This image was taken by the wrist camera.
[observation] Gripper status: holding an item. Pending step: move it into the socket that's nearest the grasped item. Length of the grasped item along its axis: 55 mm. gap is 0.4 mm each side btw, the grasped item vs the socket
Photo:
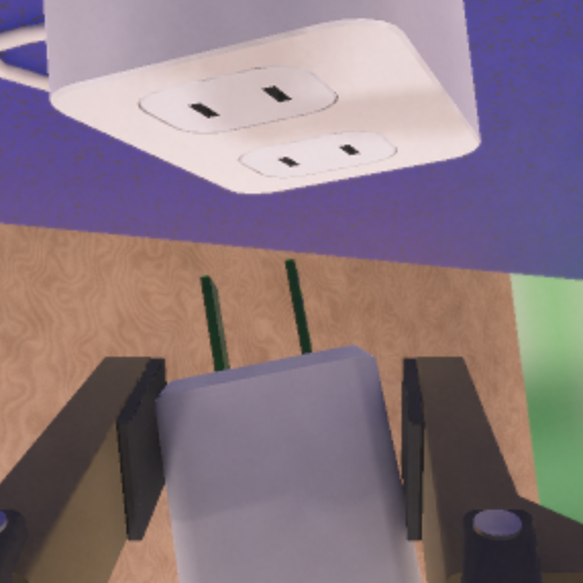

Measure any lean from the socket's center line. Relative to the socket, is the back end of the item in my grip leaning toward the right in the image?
Yes
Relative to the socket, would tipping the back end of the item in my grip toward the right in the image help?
No
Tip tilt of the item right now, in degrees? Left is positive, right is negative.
+4°
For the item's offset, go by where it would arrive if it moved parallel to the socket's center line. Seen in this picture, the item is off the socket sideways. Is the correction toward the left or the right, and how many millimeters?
Toward the right, 1 mm
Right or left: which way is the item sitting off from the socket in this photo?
left
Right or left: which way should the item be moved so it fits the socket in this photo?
right
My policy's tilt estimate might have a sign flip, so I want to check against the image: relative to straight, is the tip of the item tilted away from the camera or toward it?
The tip is tilted away from the camera.
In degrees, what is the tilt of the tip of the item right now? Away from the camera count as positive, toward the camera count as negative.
+10°
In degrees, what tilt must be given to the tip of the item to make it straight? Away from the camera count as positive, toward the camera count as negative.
-10°
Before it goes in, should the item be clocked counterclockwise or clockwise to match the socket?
counterclockwise
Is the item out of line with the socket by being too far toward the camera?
Yes
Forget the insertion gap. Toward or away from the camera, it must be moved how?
Away from the camera
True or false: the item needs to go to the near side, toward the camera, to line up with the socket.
False
